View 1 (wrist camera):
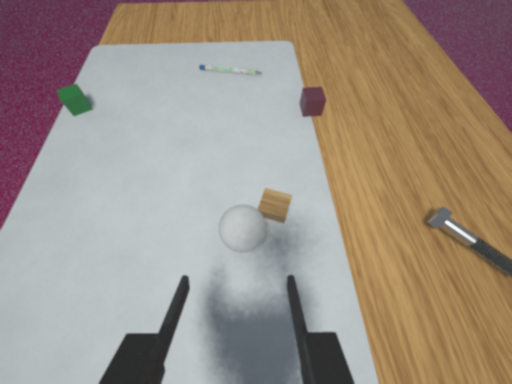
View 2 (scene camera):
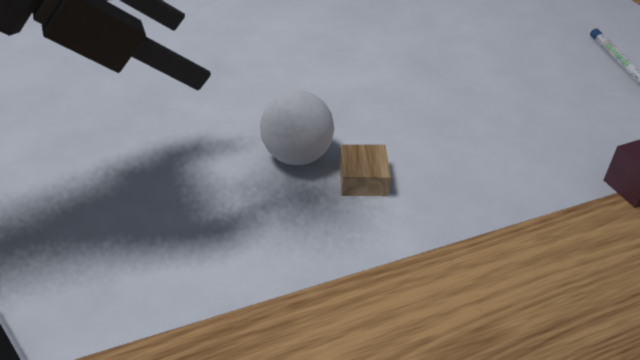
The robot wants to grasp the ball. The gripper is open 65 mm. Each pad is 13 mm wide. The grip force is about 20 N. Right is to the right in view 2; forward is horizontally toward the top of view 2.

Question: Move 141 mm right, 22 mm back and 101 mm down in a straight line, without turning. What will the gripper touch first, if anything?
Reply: The ball
